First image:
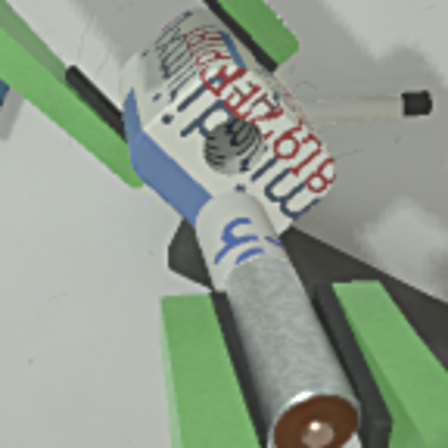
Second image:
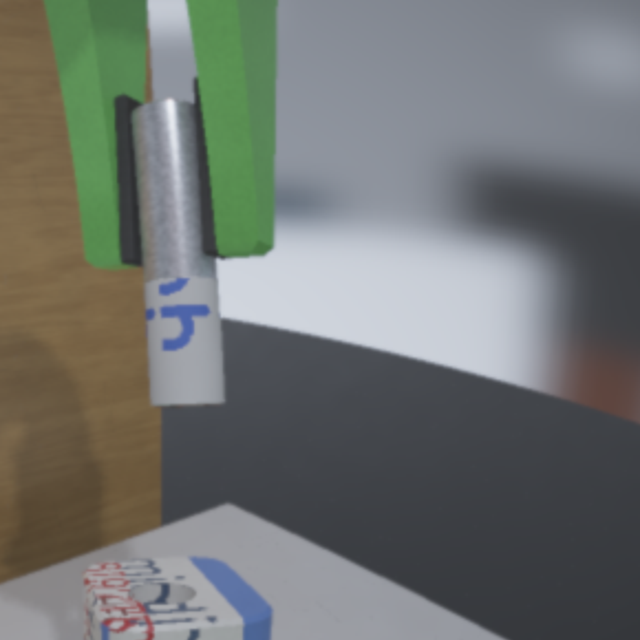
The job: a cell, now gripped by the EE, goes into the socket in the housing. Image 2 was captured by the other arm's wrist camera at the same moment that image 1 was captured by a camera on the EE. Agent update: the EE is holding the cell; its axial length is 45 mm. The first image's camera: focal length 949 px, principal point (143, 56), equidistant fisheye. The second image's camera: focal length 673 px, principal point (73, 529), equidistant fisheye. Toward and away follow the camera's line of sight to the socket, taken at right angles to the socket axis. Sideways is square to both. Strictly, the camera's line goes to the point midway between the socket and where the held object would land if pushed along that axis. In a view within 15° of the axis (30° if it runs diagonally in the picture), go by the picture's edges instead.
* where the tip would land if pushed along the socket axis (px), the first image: (200, 133)
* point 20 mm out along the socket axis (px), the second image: (162, 468)
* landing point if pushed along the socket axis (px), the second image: (186, 605)
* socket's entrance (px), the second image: (162, 593)
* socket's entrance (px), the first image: (234, 147)
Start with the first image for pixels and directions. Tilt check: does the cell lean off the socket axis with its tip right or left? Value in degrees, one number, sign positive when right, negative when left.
-2
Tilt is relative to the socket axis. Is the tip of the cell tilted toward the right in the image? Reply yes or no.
no
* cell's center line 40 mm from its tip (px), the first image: (306, 404)
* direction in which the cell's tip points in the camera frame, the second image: [0.06, 0.98, 0.21]
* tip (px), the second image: (187, 405)
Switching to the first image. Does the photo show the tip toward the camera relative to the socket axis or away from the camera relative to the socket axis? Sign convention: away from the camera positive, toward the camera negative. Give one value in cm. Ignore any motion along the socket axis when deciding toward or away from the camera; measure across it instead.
-0.48
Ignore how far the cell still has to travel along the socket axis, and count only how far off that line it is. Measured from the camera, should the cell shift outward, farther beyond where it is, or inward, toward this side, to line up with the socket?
Outward
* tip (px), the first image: (230, 222)
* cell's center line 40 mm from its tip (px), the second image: (169, 136)
